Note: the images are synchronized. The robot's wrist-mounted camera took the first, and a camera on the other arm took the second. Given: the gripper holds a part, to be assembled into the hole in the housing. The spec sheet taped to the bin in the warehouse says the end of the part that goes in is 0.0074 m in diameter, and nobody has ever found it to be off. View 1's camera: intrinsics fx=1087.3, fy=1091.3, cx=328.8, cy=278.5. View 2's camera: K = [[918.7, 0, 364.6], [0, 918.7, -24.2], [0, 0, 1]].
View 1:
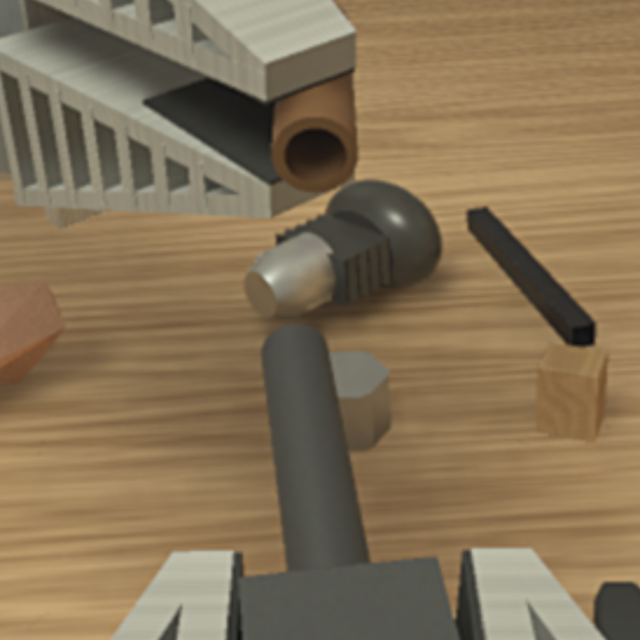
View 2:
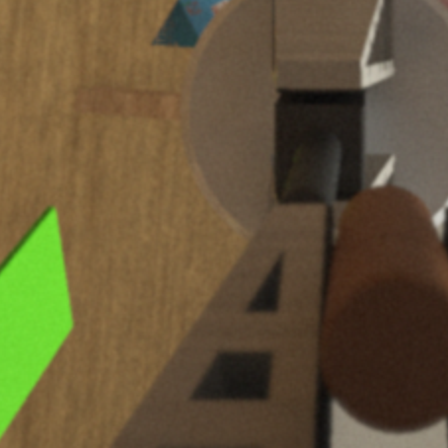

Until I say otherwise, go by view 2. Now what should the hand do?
Swing the part's rear end 7 degrees toward the bottom of the picture, pivoting on its tip. Shift the part 10.4 mm to the right and 2.4 mm toward the top of the picture. Then guide it straight in.
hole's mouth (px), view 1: (315, 155)
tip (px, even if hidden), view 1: (294, 348)
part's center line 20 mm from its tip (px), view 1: (315, 482)
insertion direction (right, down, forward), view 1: [-0.01, -0.59, 0.81]
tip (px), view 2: (304, 214)
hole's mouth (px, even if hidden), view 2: (386, 234)
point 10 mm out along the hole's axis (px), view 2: (384, 216)
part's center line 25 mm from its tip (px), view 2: (315, 166)
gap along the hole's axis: 24.1 mm
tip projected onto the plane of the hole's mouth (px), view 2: (289, 257)
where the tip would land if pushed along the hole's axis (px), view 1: (297, 227)
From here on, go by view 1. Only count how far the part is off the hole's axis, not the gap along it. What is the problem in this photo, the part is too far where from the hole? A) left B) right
A
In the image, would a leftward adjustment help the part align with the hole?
No
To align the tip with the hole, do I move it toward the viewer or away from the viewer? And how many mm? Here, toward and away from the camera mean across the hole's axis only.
toward, 10.4 mm
